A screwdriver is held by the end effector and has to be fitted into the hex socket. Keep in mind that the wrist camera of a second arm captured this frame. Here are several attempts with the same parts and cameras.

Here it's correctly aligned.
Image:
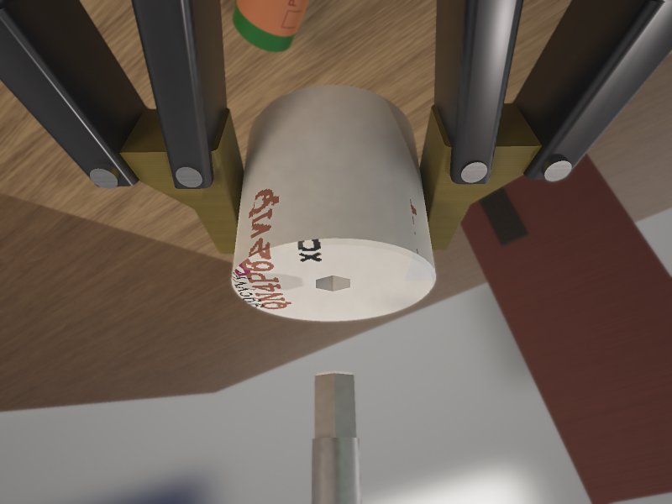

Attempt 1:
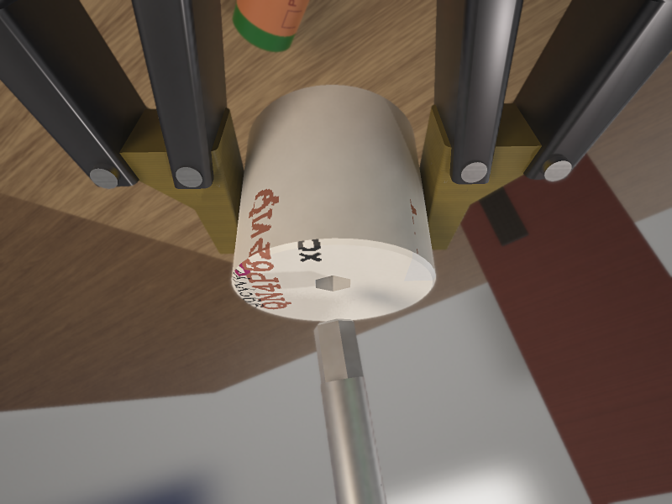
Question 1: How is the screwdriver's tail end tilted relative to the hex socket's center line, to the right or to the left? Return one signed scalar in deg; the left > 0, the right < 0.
-8
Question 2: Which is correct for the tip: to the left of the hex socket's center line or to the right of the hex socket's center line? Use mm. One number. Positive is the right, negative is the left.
-0.1
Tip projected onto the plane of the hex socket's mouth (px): (332, 280)
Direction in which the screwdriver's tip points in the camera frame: [-0.16, -0.91, 0.38]
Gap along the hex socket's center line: 8.5 mm

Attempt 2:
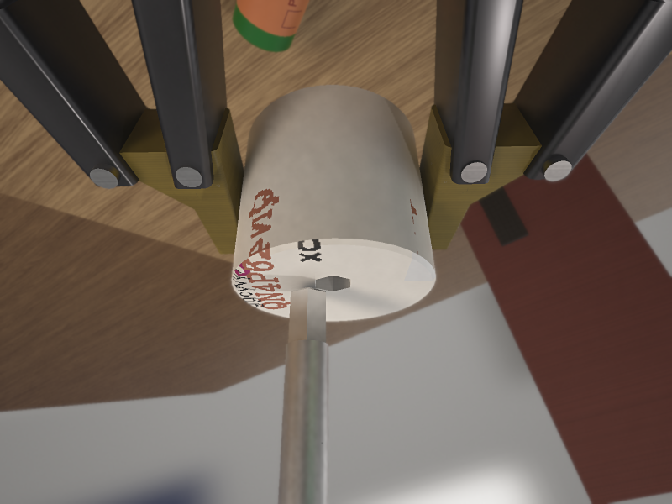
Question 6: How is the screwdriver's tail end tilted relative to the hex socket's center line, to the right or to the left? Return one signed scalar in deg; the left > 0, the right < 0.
1
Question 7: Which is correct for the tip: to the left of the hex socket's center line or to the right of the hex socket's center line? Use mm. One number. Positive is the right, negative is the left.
-4.6
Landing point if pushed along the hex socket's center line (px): (308, 284)
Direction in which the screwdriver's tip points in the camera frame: [-0.01, -0.88, 0.48]
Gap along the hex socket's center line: 2.0 mm

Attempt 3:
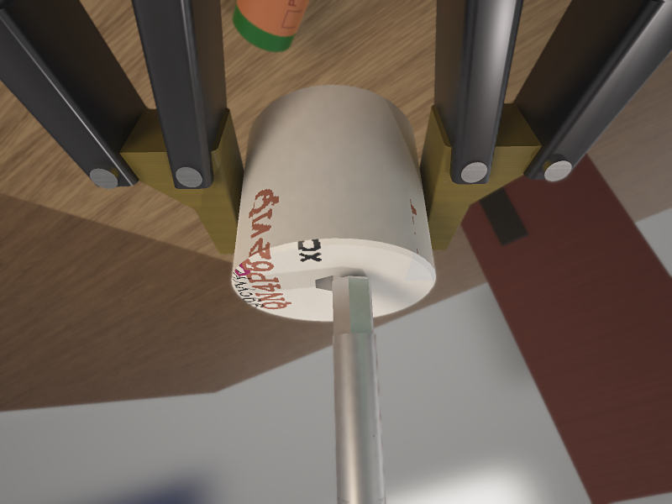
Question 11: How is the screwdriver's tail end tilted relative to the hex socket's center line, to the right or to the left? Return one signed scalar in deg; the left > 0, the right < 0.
0
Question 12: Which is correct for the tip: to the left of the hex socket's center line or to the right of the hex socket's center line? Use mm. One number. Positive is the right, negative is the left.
3.6
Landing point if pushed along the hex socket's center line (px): (351, 275)
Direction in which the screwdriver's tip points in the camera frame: [-0.03, -0.95, 0.32]
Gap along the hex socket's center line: 1.0 mm

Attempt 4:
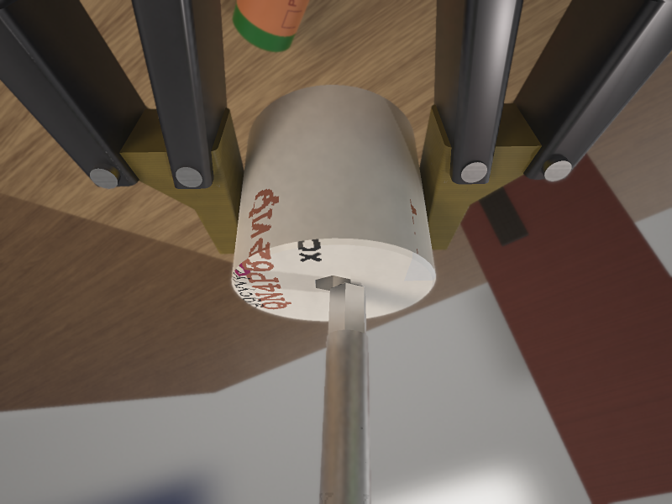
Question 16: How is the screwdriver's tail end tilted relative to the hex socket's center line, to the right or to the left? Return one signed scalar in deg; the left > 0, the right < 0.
3
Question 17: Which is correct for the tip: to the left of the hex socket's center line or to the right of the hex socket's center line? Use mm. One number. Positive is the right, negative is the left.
3.0
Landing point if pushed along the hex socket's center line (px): (348, 287)
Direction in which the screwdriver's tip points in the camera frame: [0.03, -0.82, 0.58]
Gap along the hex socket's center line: 0.6 mm

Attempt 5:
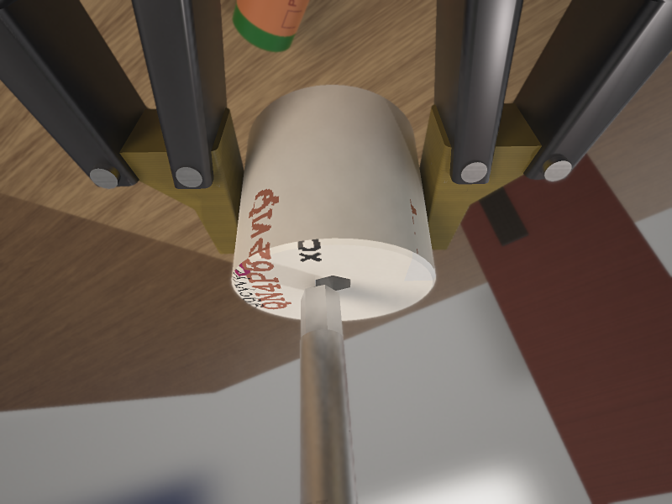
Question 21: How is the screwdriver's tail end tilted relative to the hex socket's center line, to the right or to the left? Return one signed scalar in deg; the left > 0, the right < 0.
-2
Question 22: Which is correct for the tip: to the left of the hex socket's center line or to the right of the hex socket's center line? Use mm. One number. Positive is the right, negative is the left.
-2.6
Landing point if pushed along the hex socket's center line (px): (319, 284)
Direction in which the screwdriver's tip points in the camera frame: [-0.07, -0.72, 0.69]
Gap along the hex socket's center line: 2.2 mm

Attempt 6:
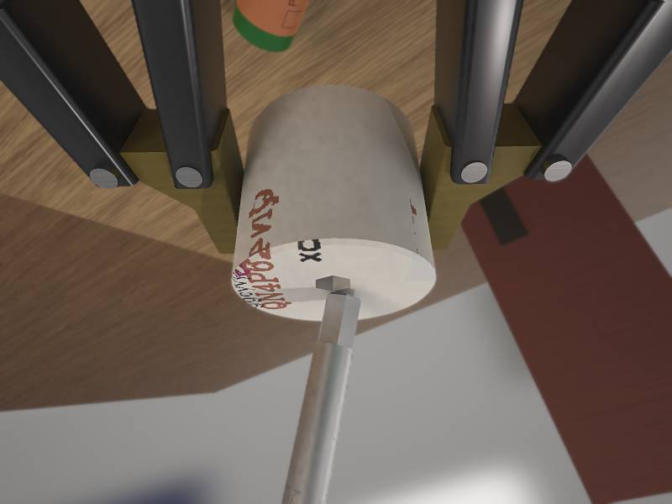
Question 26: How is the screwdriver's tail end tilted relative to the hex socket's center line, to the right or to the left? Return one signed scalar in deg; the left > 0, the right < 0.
12
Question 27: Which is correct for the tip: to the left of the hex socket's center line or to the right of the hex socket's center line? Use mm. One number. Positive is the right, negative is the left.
2.1
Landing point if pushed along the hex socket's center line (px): (343, 292)
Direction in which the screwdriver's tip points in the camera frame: [0.19, -0.92, 0.33]
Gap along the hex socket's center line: 1.0 mm

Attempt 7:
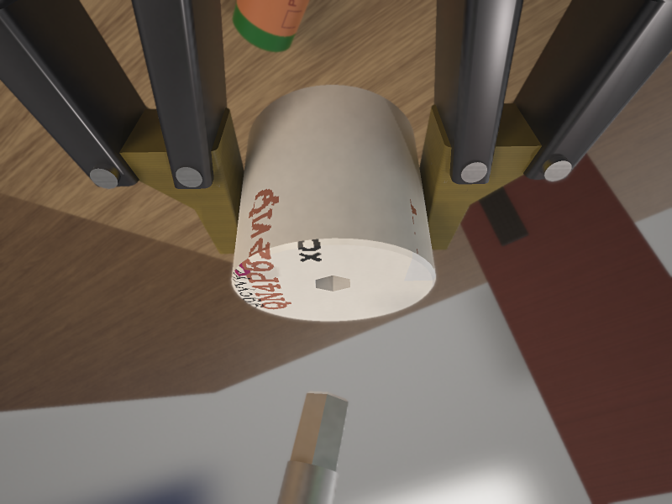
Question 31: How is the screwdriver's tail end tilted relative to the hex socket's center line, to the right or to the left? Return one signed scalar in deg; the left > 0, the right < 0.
13
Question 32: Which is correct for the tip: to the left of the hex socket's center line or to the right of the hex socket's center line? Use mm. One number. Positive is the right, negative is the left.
-1.1
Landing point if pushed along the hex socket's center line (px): (327, 275)
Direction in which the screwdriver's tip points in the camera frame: [0.21, -0.79, 0.57]
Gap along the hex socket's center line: 21.4 mm
